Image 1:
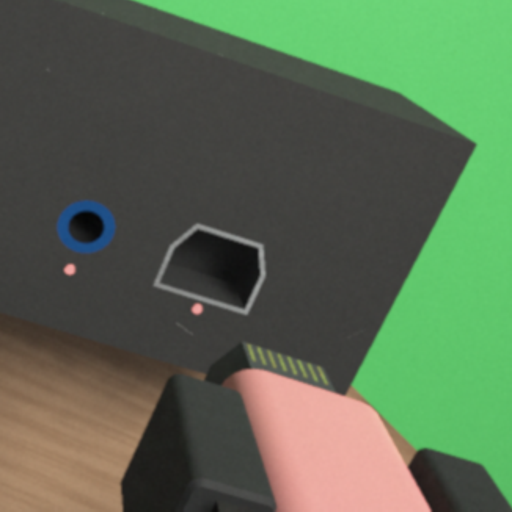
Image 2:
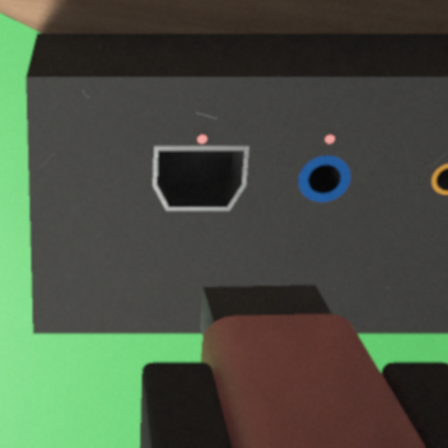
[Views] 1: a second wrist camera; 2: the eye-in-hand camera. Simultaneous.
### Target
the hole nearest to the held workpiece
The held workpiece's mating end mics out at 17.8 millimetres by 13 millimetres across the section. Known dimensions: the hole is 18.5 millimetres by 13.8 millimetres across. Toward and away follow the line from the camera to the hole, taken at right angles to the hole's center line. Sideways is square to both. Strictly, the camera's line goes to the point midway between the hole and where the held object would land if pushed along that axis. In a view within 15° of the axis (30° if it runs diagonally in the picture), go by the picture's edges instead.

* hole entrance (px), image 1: [215, 267]
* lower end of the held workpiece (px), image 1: [264, 390]
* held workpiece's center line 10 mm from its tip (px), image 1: [283, 445]
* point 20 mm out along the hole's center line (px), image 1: [239, 332]
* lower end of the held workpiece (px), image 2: [255, 319]
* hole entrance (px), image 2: [199, 179]
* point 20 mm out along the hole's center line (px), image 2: [218, 233]
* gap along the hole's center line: 38 mm
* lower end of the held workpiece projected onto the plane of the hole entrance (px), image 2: [209, 192]
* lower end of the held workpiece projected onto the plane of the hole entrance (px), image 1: [210, 250]
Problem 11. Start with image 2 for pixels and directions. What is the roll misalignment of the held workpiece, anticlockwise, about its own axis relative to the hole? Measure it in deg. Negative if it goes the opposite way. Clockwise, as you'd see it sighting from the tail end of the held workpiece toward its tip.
0
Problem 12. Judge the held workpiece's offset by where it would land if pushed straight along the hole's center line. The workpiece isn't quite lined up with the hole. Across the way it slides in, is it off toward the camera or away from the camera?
away
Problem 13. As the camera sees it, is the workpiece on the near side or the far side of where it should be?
the far side
